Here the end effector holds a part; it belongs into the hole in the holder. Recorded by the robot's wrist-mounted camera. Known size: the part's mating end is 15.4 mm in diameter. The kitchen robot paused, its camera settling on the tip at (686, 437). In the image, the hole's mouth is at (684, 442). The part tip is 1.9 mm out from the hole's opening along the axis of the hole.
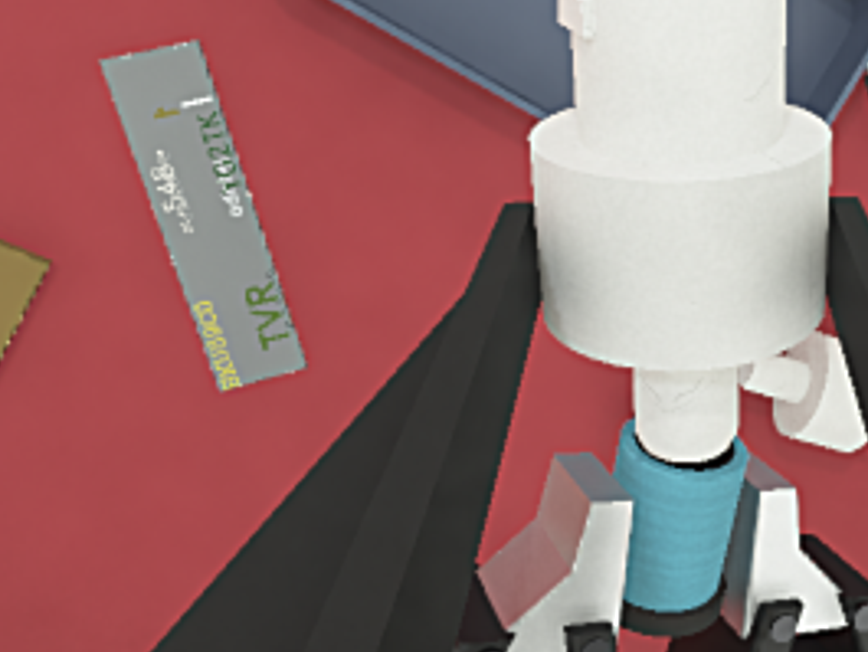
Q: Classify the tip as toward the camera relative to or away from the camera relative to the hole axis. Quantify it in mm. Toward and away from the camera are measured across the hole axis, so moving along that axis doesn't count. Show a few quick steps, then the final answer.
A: Tip at (686, 437), hole at (684, 442)
Gap along the axis ≈ 1.9 mm
Pushed straight in, it lands at (684, 447)
Its miss has a component of 5.5 px toward the camera
Scale that way ≈ 3.33 px/mm
Offset = 5.5 / 3.33 = 1.7 mm
So: 1.7 mm toward
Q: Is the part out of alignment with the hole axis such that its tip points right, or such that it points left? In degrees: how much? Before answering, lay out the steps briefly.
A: Tip at (686, 437)
50 mm back along its center line: (680, 117)
If it were straight, that would be at (754, 118)
The difference has a component of 72.0 px left
At about 7.43 px/mm, that's 72.0 / 7.43 = 9.7 mm
Its back end leans asin(9.7 / 50) = 11° that way, so its tip points right
So: 11° right
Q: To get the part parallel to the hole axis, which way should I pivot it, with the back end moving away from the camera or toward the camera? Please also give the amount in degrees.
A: 4° away
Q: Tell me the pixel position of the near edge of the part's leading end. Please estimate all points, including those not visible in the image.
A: (682, 462)
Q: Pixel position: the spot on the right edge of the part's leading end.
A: (731, 439)
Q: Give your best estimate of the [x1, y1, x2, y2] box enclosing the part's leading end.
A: [642, 413, 731, 462]
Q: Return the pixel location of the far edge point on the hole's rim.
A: (690, 417)
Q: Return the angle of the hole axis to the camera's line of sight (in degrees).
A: 60
